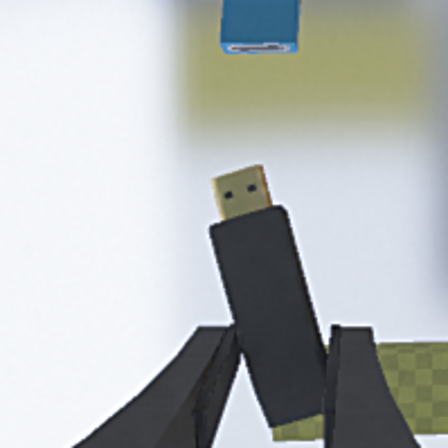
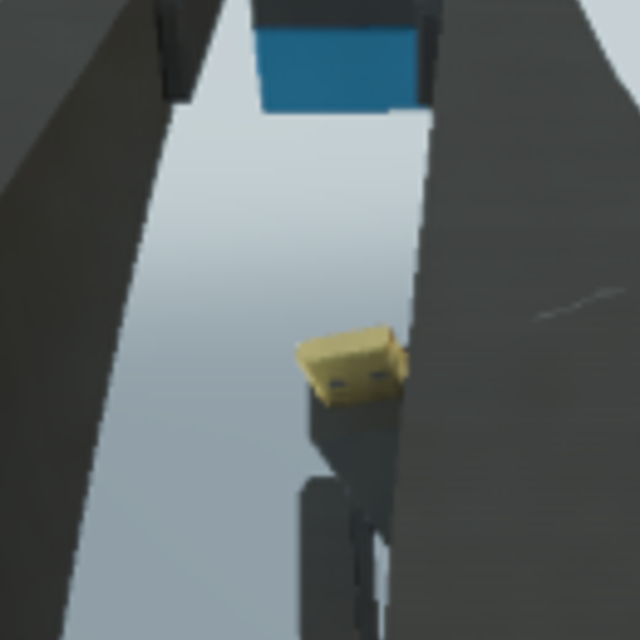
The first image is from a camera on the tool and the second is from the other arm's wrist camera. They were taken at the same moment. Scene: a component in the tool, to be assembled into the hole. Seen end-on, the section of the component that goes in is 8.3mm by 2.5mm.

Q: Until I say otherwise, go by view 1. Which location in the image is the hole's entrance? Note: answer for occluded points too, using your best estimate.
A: (258, 48)
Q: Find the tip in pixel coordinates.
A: (236, 171)
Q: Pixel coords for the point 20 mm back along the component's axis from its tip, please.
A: (270, 300)
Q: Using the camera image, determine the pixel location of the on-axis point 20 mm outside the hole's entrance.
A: (252, 168)
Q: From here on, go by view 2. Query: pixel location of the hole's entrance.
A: (346, 80)
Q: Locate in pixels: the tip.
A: (343, 343)
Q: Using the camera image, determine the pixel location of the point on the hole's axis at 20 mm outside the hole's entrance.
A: (358, 253)
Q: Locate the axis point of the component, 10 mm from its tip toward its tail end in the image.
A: (384, 410)
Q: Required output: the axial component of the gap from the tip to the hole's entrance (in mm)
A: 21.4
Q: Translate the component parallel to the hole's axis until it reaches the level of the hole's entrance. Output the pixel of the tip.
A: (325, 162)
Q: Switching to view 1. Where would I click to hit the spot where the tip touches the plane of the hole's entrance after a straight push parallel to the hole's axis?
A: (243, 34)
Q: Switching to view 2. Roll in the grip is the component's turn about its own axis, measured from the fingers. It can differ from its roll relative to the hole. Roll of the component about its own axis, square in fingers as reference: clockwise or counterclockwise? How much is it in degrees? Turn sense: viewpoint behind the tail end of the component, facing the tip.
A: 0°
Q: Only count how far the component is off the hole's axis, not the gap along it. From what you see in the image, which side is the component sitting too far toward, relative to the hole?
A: The left
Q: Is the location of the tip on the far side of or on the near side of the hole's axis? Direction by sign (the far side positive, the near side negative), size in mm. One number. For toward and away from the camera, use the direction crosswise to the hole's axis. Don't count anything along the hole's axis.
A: -7.7
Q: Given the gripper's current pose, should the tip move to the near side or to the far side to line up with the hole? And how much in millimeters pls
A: 7.7 mm to the far side
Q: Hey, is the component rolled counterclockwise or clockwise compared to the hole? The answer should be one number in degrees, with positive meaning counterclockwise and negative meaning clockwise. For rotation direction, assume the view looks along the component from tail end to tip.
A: 0
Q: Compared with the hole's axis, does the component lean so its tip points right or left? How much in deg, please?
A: 16° left
